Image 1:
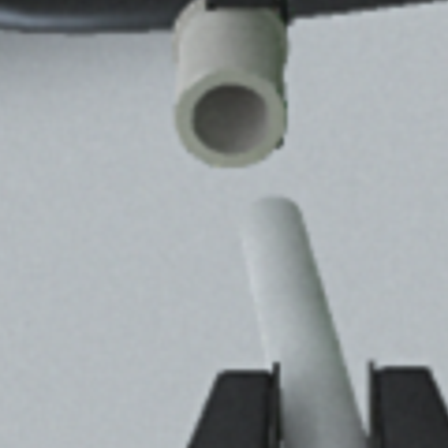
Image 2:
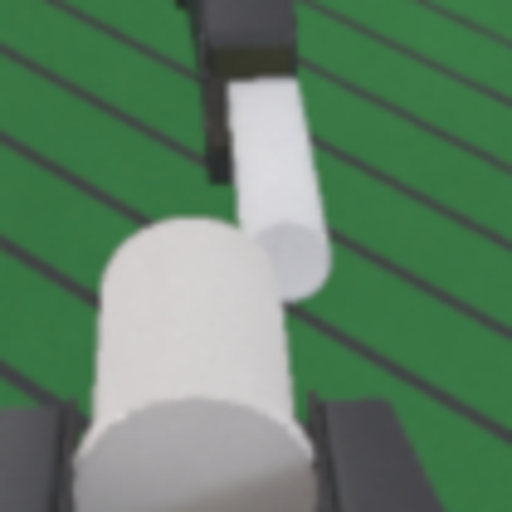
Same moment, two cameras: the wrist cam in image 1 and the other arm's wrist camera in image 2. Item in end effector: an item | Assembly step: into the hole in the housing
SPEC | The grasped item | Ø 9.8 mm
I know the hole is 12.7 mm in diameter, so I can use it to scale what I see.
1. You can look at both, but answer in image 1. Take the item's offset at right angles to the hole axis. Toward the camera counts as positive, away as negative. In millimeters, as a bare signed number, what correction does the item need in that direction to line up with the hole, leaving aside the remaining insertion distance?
11
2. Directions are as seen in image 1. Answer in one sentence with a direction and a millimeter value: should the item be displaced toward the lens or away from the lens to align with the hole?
It should be displaced 11 mm toward the lens.
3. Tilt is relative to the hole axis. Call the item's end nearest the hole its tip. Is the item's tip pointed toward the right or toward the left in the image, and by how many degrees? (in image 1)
Toward the left, 5°
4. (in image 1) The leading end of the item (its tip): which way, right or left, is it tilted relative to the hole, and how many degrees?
Left, 5°
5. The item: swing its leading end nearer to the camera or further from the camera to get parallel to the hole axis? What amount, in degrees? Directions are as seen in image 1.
0 degrees
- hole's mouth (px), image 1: (231, 119)
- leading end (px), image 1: (271, 223)
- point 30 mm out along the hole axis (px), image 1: (231, 214)
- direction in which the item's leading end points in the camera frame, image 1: [-0.19, -0.41, 0.89]
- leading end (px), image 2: (286, 261)
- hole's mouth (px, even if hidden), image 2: (191, 293)
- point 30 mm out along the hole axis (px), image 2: (188, 154)
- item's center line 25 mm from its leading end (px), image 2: (274, 171)
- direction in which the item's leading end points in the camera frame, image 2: [0.03, 0.32, -0.95]
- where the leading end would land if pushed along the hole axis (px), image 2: (295, 336)
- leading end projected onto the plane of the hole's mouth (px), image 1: (268, 178)
